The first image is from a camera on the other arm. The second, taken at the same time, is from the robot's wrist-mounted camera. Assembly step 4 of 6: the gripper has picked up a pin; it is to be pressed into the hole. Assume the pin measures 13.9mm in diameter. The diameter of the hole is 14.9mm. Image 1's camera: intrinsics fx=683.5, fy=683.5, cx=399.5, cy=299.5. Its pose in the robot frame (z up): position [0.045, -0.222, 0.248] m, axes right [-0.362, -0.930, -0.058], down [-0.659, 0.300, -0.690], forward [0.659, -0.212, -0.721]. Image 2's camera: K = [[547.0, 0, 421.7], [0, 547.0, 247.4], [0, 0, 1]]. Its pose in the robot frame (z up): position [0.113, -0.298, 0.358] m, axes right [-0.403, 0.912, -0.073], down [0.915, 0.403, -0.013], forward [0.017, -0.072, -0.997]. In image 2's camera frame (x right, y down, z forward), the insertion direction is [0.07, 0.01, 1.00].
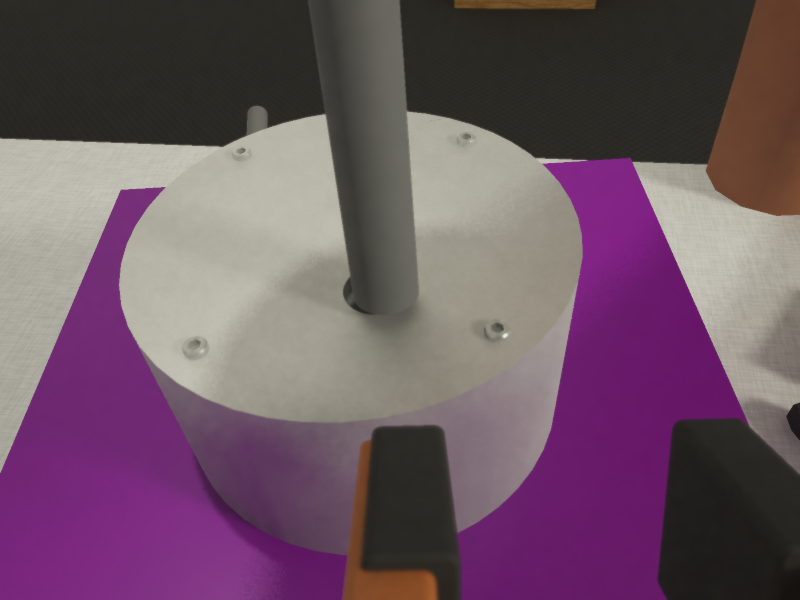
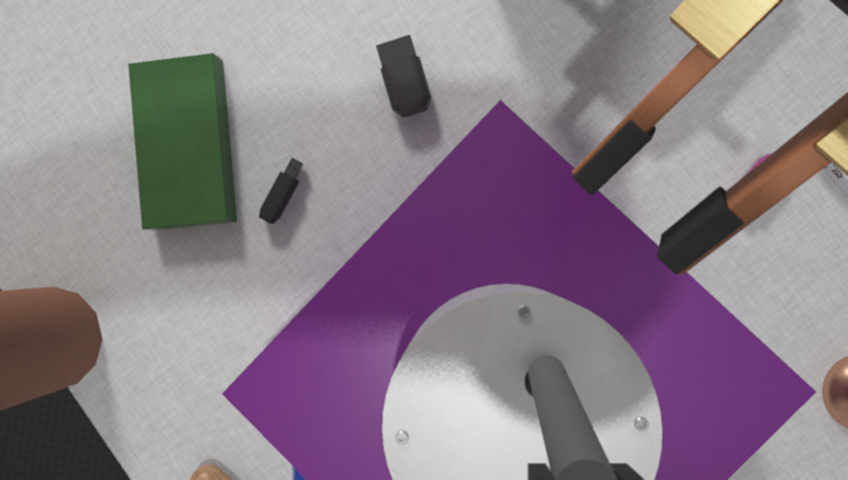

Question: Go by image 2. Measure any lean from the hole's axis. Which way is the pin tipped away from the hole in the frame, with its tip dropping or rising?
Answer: rising
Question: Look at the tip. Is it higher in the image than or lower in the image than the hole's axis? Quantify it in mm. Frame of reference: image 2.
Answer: 4.0 mm higher
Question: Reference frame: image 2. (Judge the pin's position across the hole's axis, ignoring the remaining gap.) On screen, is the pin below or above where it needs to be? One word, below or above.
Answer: above
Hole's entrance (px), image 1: [377, 289]
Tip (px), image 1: [386, 292]
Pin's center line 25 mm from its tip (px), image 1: [374, 190]
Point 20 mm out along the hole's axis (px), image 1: [368, 217]
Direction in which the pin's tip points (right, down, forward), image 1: [0.07, 0.75, 0.66]
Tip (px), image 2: [546, 373]
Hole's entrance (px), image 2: [543, 382]
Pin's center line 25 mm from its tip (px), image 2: [554, 394]
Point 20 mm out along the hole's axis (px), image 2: [552, 395]
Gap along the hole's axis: 2.4 mm
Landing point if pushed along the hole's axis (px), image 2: [545, 371]
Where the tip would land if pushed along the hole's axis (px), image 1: [386, 300]
